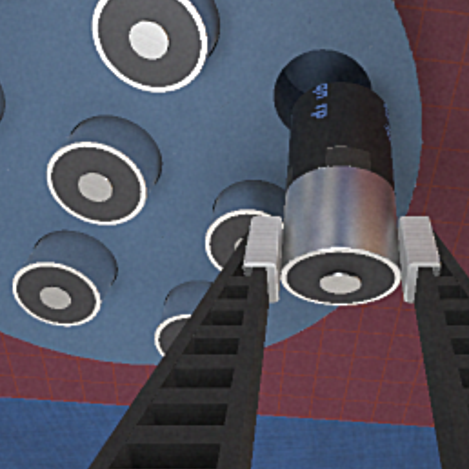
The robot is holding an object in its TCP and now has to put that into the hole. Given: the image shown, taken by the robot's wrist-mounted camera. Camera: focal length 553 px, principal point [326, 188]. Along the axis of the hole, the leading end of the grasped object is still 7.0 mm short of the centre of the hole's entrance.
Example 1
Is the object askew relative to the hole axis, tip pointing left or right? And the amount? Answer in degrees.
1 deg right
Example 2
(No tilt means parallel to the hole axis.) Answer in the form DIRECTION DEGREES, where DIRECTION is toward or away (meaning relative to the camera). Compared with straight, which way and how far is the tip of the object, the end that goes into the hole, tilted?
toward 21
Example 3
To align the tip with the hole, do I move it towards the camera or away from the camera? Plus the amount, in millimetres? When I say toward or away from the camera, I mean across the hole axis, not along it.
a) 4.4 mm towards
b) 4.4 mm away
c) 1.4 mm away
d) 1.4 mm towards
a
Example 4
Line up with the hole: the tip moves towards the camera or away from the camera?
towards
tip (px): [339, 117]
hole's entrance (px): [323, 98]
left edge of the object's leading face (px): [291, 118]
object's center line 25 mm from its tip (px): [340, 176]
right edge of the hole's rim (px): [372, 96]
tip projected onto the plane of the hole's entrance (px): [339, 109]
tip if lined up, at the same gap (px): [323, 106]
